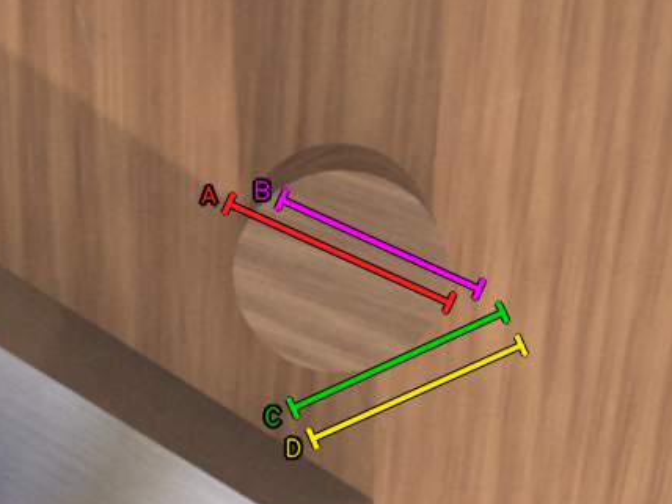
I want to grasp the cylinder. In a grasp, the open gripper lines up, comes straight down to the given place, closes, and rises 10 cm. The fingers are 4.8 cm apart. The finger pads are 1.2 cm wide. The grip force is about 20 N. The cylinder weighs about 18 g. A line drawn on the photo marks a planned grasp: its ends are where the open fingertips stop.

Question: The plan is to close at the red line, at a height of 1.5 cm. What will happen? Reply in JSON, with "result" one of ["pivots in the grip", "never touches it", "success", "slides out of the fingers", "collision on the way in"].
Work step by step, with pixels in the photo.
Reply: Open fingertips: (228, 203) and (449, 302)
Way in: clear.
The fingers overlap it by 1.0 cm from their tips.
Width at the pads: 3.9 cm
Once gripped, the pads press on it head-on.
Weight: about 18 g
Center of mass: (339, 253), 0.1 cm horizontally from the middle of where it's gripped
The pads can hold that.
Answer: {"result": "success"}
